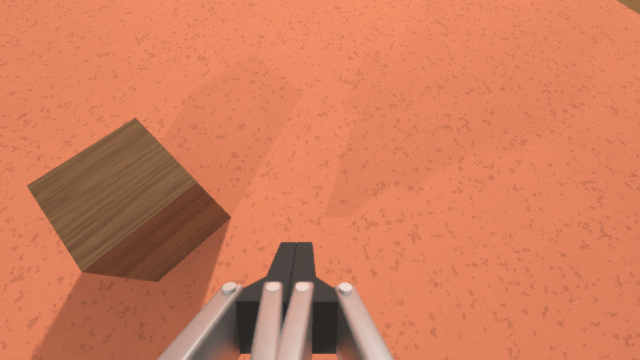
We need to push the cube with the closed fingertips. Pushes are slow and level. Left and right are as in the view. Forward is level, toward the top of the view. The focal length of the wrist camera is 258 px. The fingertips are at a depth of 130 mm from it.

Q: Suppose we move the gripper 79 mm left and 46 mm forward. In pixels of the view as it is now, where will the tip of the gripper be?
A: (162, 178)

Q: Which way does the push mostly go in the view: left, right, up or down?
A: left

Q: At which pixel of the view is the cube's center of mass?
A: (147, 204)

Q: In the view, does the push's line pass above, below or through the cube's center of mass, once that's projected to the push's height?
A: Above it

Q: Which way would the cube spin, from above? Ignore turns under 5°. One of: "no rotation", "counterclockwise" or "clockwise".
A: counterclockwise

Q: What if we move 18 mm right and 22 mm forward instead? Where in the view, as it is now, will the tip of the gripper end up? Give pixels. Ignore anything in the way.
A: (331, 220)

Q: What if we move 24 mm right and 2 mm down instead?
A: (343, 263)
